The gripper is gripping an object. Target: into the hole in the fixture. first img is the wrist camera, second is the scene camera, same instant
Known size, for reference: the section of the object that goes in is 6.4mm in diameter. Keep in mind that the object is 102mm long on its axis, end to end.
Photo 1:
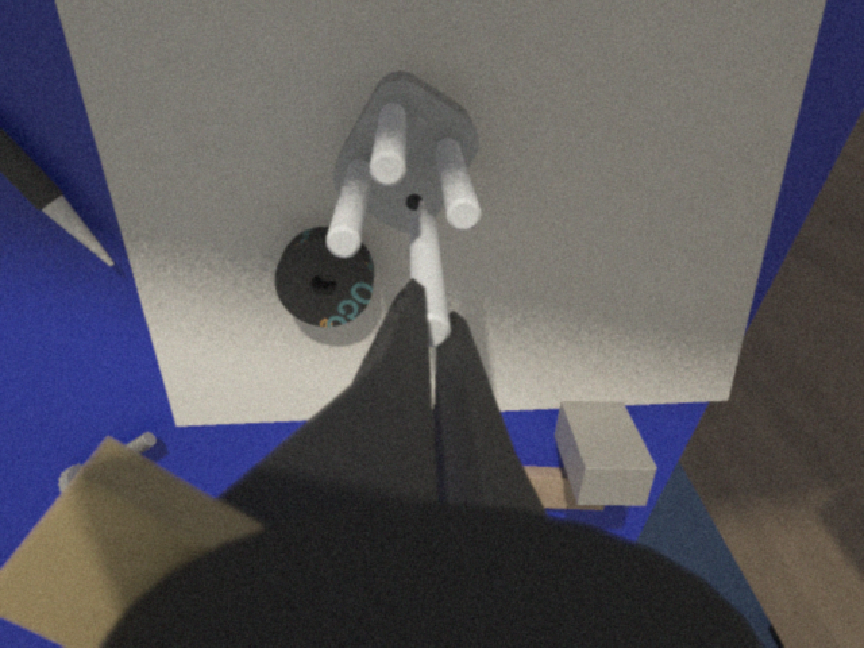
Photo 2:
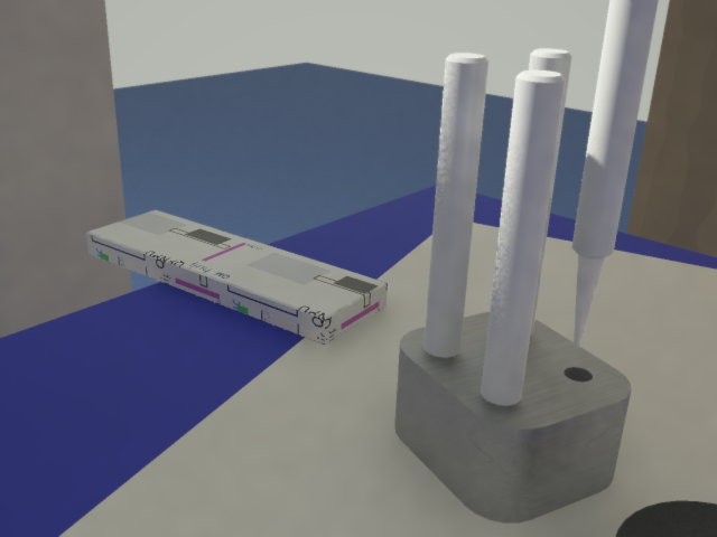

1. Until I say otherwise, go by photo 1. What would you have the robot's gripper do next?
Shift the object 2.9 mm left and 2.0 mm farther from the camera. Then push it straight in.
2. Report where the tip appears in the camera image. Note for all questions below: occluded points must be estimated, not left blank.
x=421, y=201
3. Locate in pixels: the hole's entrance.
x=414, y=202
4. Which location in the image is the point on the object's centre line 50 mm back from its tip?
x=425, y=251
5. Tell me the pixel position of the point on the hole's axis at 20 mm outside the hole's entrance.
x=414, y=219
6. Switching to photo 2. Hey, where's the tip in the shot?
x=576, y=346
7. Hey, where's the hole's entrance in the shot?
x=578, y=374
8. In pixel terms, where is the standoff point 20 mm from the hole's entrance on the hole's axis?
x=590, y=303
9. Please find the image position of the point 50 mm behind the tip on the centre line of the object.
x=608, y=154
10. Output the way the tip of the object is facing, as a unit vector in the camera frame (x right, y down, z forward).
[-0.03, 0.91, 0.41]
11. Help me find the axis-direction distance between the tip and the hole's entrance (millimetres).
6.0 mm
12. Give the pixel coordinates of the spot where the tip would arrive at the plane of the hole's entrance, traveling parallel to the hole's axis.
x=572, y=367
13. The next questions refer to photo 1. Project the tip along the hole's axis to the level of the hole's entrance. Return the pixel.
x=421, y=197
